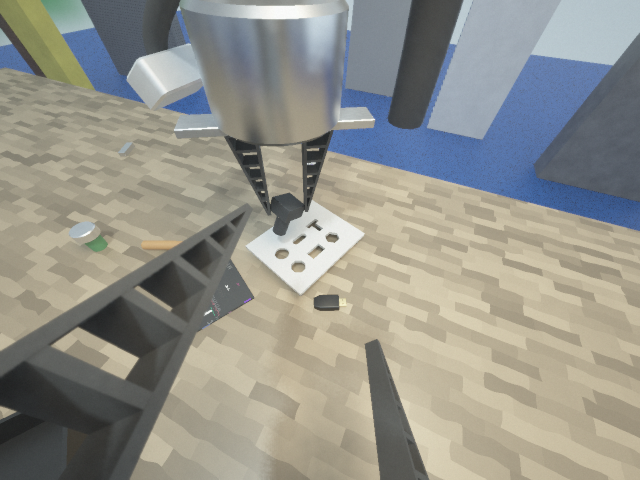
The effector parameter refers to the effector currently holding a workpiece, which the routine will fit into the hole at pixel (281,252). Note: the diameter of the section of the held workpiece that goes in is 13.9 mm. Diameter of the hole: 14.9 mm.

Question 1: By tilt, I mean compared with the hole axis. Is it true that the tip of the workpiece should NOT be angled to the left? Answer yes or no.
yes
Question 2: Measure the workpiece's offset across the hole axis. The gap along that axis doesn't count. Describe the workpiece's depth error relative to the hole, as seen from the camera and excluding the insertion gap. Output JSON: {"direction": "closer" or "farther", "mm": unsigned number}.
{"direction": "farther", "mm": 9.6}
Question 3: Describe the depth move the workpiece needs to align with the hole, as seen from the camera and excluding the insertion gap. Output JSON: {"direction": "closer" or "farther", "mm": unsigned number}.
{"direction": "closer", "mm": 9.6}
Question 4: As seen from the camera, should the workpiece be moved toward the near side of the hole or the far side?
near
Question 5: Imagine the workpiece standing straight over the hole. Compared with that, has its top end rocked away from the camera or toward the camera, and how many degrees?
Away from the camera, 6 degrees.
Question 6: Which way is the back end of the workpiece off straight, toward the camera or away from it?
Away from the camera, by 6°.
